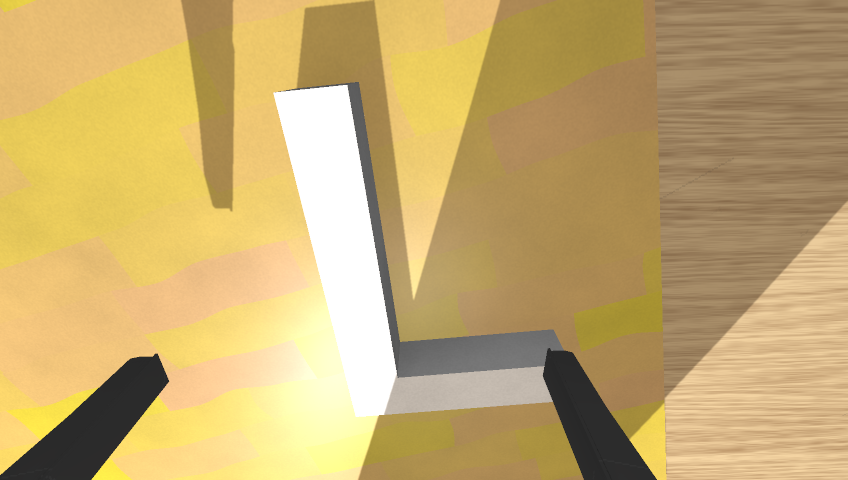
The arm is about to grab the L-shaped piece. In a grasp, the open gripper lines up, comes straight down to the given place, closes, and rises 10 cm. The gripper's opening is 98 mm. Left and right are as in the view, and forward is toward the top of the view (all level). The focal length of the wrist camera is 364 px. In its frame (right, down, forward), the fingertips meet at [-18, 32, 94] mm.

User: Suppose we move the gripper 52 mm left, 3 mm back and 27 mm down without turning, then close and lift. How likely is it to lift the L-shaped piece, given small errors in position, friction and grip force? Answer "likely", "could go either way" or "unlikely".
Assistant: unlikely

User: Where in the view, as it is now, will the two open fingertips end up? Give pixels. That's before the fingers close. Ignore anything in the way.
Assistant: [59, 313] and [359, 309]
